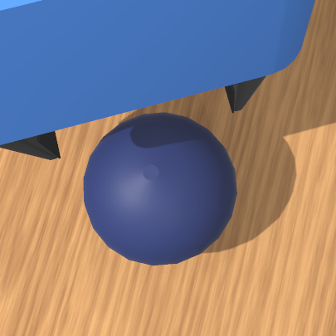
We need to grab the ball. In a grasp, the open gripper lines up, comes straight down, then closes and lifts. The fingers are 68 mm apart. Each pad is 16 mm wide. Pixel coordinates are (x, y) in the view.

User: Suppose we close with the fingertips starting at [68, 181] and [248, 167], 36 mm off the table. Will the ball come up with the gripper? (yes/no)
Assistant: yes
